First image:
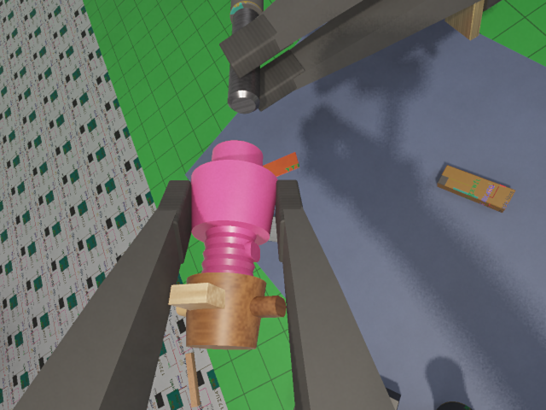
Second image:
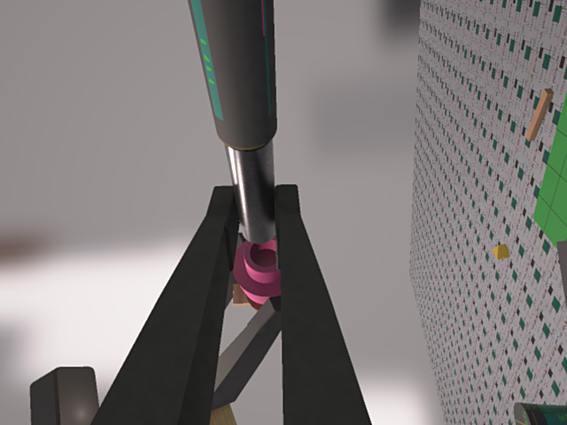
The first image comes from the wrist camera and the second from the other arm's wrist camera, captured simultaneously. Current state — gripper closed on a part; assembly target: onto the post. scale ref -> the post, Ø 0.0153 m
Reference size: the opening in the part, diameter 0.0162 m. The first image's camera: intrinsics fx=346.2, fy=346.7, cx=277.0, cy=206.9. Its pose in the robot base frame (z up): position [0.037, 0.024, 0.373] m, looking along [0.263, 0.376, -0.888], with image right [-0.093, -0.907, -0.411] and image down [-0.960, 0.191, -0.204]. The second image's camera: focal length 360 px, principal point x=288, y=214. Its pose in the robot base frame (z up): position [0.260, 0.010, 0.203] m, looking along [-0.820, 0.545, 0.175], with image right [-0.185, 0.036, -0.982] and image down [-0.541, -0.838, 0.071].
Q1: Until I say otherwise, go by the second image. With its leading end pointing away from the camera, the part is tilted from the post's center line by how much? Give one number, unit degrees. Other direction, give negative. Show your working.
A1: Leading end at x=265, y=252
50 mm back along its center line: x=268, y=286
If it were straight, that would be at x=269, y=288
The difference has a component of 2.6 px farther from the camera
At about 1.5 px/mm, that's 2.6 / 1.5 = 1.7 mm
Its back end leans asin(1.7 / 50) = 2° that way, so its leading end points closer to the camera
So: -2
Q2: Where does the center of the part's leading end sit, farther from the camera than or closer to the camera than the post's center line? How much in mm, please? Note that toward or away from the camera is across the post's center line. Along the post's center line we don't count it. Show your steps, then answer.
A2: The second image: leading end at x=265, y=252, post at x=259, y=230
The first image: leading end at x=238, y=155, post at x=243, y=105
Let g be the gap along the axis, d the offset away from the second image's camera, and s the offset to the right in the second image
s ≈ 1.6 mm
In the second image it looks 11.3 mm out along the axis: 0.51 g - 0.86 d + 0.01 s = 11.3
In the first image it looks 21.2 mm out along the axis: 0.75 g + 0.24 d + 0.62 s = 21.2
Solving: g = 26.2 mm, d = 2.4 mm
So: Farther, 2.4 mm
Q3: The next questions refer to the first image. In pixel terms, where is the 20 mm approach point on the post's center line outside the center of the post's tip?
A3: x=242, y=140
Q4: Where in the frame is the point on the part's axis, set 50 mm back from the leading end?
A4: x=228, y=264
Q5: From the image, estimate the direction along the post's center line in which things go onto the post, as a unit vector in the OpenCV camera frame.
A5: [-0.01, -0.90, 0.43]
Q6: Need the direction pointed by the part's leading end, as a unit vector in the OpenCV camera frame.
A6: [0.02, -0.90, 0.43]
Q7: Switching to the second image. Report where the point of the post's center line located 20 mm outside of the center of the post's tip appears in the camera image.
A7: x=262, y=251
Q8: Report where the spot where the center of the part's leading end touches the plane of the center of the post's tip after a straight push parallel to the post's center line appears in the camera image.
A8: x=262, y=225
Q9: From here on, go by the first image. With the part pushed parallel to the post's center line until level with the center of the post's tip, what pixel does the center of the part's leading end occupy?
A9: x=239, y=109
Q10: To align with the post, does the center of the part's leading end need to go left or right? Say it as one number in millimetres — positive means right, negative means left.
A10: 1.7
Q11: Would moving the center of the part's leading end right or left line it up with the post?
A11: Right
